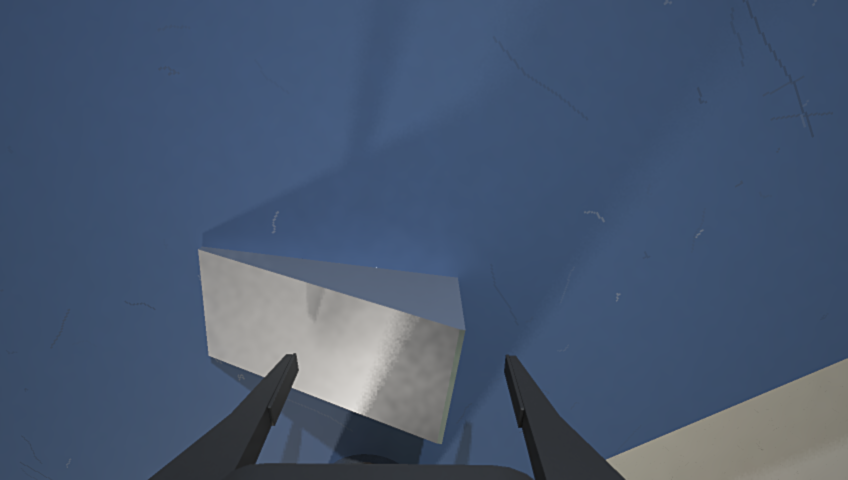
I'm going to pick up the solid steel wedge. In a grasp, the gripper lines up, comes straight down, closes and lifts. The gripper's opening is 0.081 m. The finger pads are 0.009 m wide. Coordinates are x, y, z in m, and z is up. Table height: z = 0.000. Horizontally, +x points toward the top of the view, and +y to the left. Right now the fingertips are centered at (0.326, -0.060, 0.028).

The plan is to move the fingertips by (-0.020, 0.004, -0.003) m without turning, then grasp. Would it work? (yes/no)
no

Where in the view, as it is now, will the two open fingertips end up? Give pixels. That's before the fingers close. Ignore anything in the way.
(297, 393) and (490, 394)

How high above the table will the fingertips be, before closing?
0.025 m

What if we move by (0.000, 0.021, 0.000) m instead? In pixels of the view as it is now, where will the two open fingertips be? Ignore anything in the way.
(244, 361) and (450, 362)

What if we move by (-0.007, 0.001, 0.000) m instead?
(298, 375) and (501, 377)

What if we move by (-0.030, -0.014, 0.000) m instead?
(340, 419) and (532, 421)

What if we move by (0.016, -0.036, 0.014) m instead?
(384, 351) and (621, 353)

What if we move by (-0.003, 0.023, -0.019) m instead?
(259, 338) and (443, 339)

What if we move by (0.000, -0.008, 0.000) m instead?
(318, 361) and (525, 363)
